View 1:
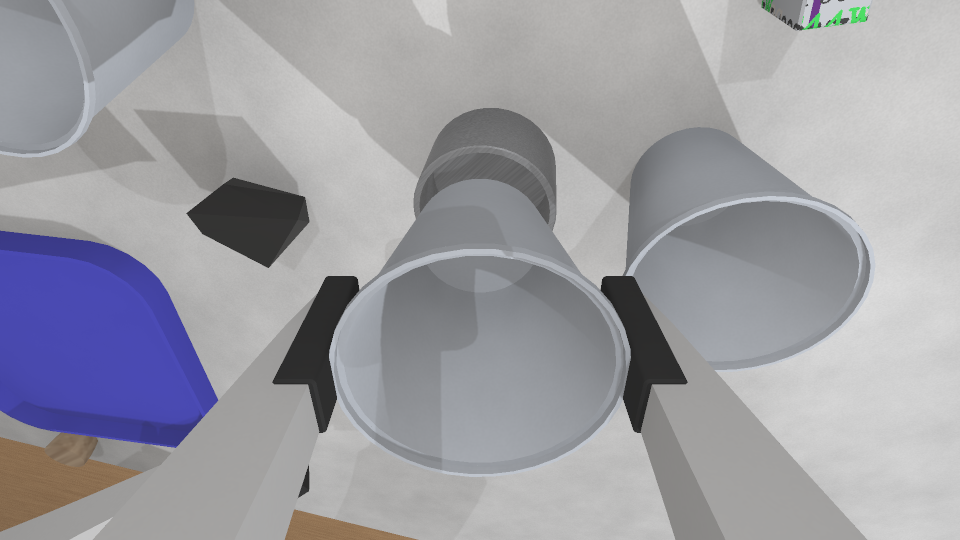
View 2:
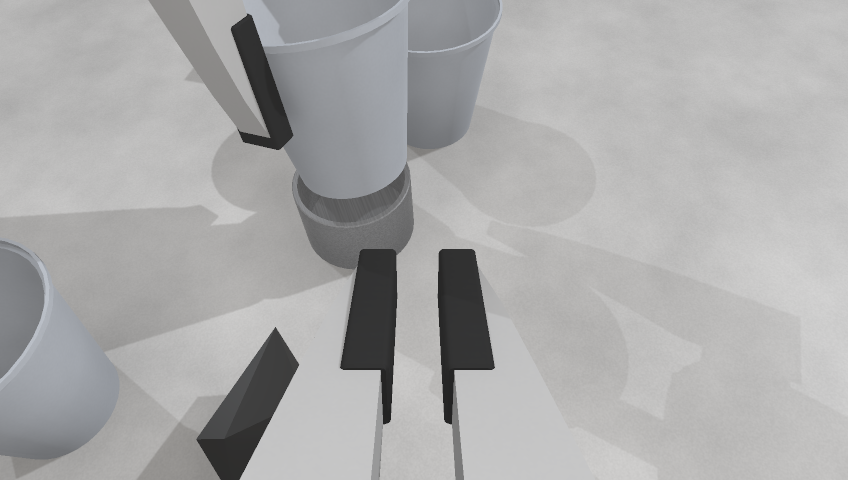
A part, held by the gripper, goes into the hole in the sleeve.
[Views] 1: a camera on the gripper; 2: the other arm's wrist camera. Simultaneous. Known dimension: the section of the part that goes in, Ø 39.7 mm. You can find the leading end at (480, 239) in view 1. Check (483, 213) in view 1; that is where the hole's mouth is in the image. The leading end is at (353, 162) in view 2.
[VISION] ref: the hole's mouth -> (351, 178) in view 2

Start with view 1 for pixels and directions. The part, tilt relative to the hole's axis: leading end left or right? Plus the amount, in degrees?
left, 5°
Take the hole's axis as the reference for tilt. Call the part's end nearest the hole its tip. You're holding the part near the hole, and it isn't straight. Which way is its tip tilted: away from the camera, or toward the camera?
away
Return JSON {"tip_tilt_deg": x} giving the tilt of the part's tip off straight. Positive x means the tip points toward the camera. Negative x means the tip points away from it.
{"tip_tilt_deg": -9}
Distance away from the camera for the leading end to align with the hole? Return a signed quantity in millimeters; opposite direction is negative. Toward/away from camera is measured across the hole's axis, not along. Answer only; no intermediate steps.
-3.0
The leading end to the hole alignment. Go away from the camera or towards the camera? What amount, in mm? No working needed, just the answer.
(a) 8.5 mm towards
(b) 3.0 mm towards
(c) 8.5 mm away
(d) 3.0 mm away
b
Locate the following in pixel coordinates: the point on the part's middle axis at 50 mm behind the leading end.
(480, 342)
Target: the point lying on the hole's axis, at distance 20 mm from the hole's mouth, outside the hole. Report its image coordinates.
(476, 250)
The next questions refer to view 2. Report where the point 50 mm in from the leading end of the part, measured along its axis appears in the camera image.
(319, 34)
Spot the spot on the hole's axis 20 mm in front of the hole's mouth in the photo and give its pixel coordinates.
(343, 142)
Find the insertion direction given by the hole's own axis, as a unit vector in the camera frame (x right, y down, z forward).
[0.04, 0.56, 0.83]
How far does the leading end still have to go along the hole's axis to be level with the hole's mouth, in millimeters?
10.6 mm
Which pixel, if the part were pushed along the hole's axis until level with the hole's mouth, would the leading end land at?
(357, 181)
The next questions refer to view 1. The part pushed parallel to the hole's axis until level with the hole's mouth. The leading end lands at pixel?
(483, 220)
